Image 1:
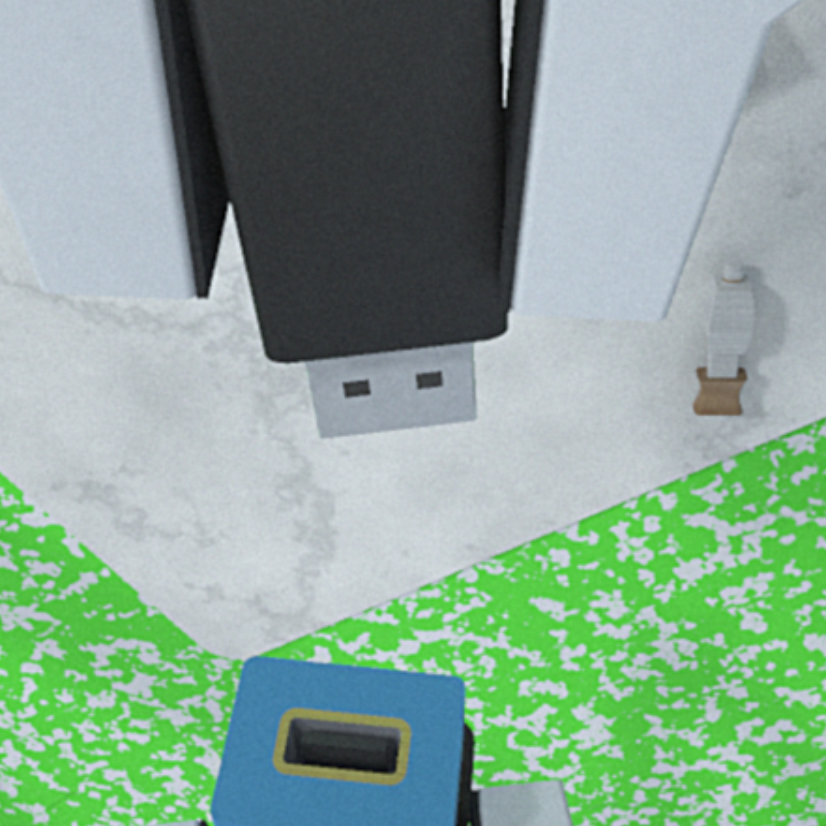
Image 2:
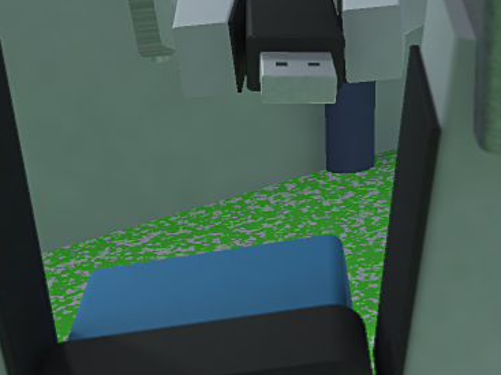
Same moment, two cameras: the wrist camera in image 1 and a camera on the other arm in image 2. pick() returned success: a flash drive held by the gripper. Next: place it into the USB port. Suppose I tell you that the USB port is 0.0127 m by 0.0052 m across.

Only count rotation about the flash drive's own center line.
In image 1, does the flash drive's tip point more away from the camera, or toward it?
away

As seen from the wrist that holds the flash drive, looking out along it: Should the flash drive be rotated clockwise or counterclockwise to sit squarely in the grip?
clockwise

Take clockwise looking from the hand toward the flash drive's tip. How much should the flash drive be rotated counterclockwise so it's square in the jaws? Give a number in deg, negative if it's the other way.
-8

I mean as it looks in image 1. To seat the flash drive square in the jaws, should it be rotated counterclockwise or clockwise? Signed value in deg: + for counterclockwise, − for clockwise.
-8
